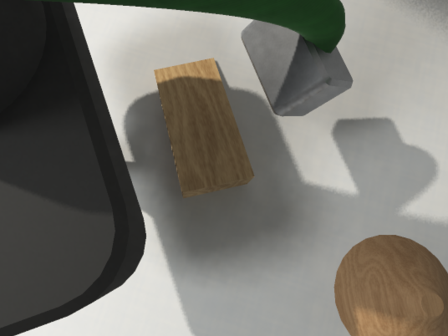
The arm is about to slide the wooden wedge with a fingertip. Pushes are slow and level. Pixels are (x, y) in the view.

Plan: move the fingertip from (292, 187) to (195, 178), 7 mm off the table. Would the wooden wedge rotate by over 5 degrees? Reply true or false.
true
